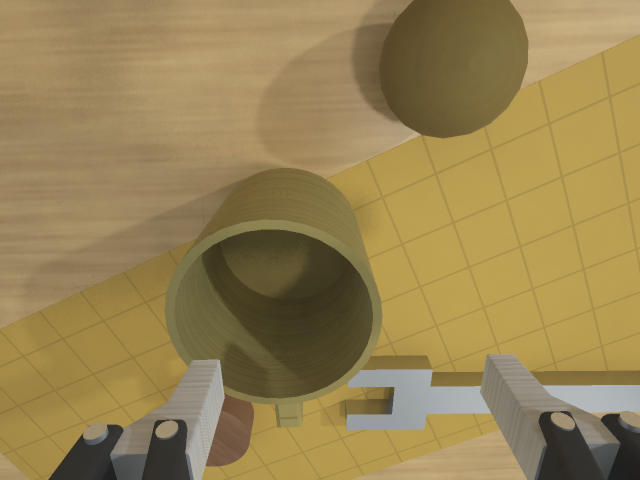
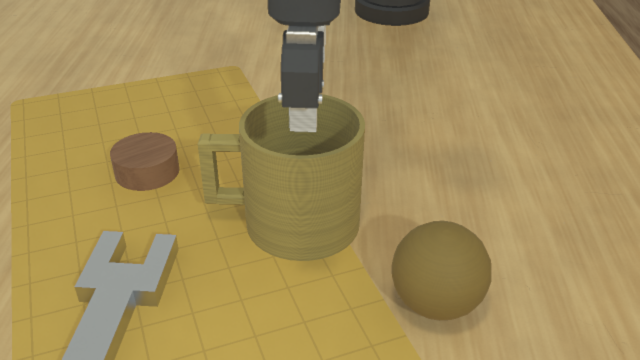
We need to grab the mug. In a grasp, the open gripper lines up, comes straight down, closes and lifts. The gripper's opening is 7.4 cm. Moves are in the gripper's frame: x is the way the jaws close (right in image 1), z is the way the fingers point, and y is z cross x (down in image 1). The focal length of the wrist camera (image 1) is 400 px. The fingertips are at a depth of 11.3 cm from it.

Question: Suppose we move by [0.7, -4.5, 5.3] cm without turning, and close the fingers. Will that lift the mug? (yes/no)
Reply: no
